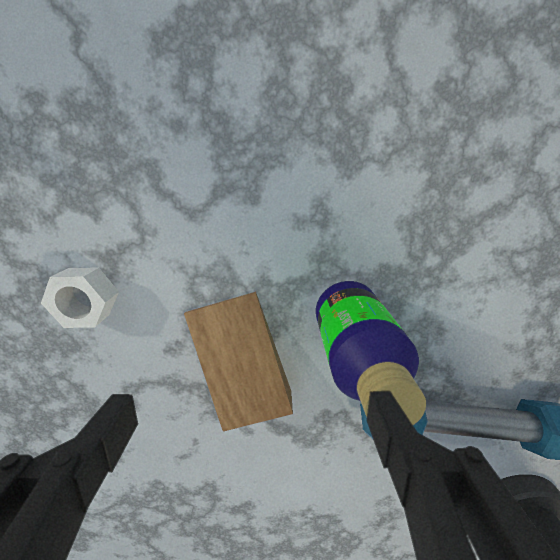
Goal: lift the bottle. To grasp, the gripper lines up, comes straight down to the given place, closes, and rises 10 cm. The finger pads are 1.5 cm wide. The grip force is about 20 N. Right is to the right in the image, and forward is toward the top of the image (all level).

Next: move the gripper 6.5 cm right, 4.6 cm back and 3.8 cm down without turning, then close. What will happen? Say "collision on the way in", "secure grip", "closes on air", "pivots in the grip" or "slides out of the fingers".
closes on air

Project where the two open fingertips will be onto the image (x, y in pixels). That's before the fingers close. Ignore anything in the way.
[295, 423] and [457, 421]

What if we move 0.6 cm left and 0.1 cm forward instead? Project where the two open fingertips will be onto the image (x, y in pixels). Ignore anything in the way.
[119, 406] and [352, 403]

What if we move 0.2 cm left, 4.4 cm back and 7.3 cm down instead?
[190, 381] and [328, 379]

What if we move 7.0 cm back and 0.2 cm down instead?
[160, 524] and [352, 521]

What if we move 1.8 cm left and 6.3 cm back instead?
[119, 519] and [317, 516]
